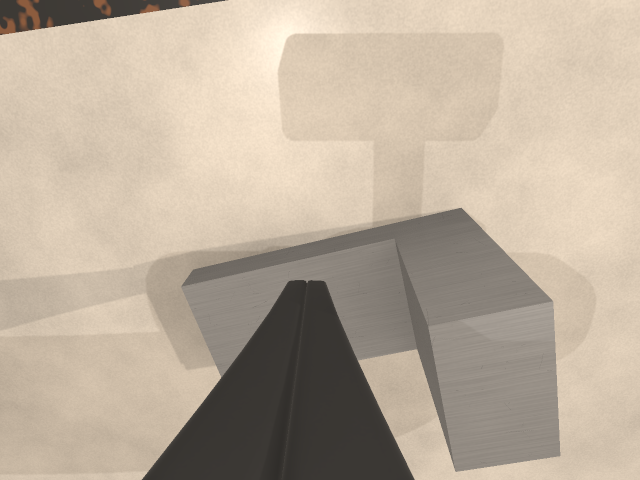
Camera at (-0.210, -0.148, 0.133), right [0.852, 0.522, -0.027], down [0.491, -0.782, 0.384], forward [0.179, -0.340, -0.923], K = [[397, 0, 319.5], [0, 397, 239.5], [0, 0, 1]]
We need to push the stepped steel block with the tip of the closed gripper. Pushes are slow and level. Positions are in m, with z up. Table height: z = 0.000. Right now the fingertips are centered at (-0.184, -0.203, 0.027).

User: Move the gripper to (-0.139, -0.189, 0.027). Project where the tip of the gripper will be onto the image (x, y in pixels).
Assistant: (454, 325)

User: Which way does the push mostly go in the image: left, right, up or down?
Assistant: right

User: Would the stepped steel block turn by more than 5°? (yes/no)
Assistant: yes

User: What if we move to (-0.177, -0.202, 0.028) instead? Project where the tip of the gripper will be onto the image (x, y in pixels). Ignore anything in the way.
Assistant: (327, 300)
